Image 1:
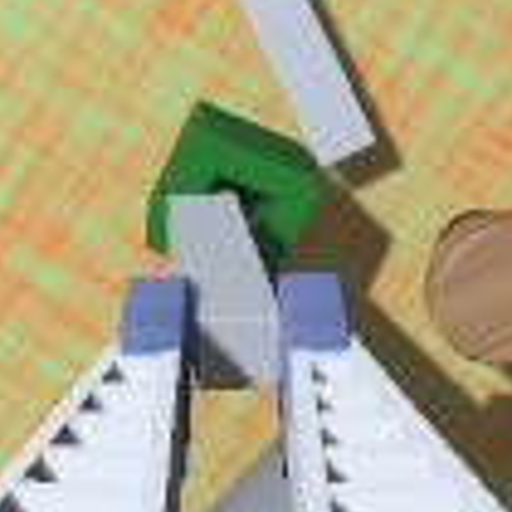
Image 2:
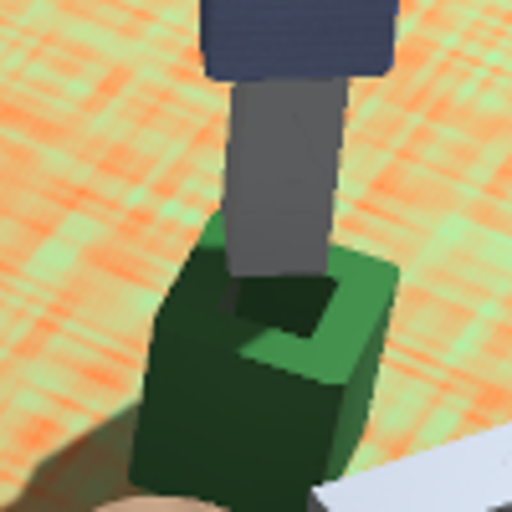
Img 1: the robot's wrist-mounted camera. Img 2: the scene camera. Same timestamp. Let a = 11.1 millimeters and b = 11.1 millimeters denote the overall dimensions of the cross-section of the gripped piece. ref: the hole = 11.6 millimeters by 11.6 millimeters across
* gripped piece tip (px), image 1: x=201, y=224
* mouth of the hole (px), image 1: x=232, y=215
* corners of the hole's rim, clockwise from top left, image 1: x=216, y=172, x=277, y=198, x=248, y=256, x=187, y=230
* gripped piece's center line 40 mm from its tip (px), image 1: x=231, y=325
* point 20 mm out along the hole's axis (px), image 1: x=237, y=250
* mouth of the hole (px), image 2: x=278, y=294
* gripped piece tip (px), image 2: x=272, y=241
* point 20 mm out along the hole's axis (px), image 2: x=303, y=165
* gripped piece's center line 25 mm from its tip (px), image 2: x=289, y=90
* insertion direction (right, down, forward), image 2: [-0.03, 0.73, 0.69]
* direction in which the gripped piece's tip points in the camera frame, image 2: [0.06, 0.66, 0.75]
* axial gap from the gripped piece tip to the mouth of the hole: 0.004 m
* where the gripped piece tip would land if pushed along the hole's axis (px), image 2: x=268, y=263
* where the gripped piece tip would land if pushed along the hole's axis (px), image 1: x=201, y=218
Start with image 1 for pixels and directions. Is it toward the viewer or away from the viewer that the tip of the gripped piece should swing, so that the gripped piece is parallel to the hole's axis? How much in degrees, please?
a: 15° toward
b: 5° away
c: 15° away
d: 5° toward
b
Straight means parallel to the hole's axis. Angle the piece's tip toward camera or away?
away
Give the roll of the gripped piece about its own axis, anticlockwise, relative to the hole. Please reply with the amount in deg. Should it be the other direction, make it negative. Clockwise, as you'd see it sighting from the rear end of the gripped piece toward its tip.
+25
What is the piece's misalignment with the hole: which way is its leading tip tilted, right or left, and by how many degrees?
Left, 5 degrees
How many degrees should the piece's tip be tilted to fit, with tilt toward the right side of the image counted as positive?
5°
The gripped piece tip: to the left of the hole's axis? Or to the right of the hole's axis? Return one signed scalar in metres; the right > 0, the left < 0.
-0.005
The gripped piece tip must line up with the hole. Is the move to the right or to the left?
right
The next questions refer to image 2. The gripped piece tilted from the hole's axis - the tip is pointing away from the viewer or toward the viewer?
away
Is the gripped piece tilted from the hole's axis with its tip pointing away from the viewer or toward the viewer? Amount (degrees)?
away, 6°
